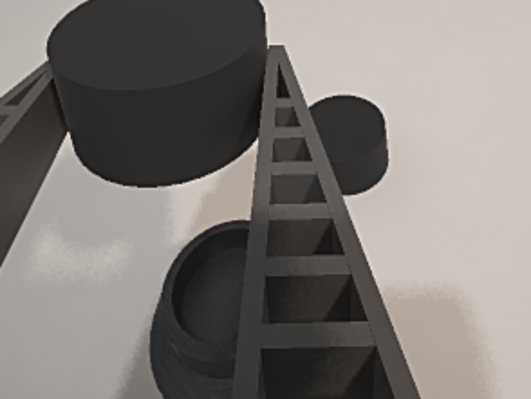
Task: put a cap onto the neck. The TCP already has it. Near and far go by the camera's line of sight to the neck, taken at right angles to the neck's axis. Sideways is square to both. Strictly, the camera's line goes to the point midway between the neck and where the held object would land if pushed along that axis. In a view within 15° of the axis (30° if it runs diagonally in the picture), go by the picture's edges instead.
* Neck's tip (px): (228, 280)
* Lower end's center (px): (174, 110)
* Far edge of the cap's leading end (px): (155, 60)
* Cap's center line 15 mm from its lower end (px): (165, 53)
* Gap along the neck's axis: 64 mm
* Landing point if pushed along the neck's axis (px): (236, 281)

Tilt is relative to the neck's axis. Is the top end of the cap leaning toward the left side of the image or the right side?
Right side

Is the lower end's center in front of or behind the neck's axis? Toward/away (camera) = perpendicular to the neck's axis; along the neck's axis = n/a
In front

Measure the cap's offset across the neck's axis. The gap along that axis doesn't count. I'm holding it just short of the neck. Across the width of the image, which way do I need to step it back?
To the left.
